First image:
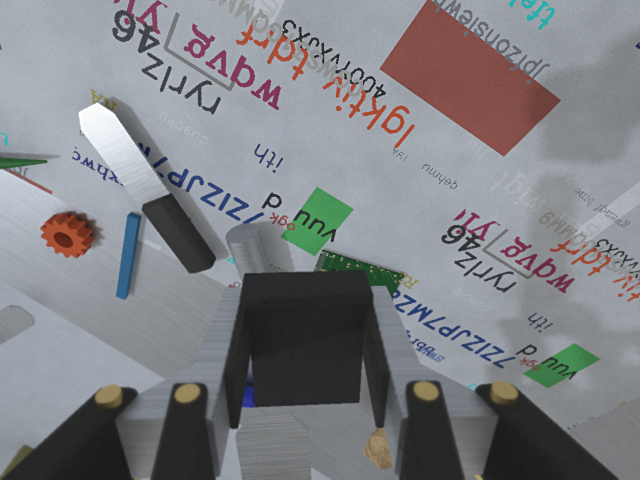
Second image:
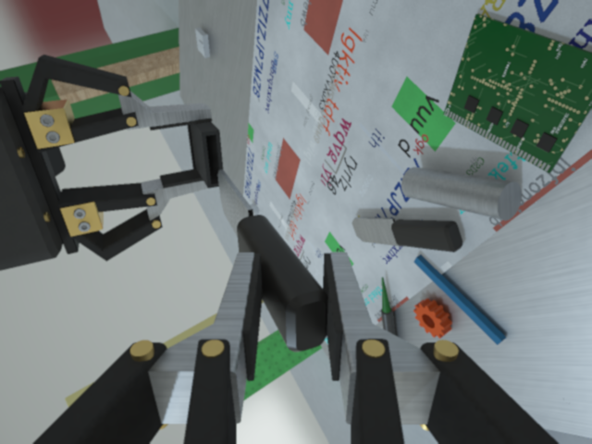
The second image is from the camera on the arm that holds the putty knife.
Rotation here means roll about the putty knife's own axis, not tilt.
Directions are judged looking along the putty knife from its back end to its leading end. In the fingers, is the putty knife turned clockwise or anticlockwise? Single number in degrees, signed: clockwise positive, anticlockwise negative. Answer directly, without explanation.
-1
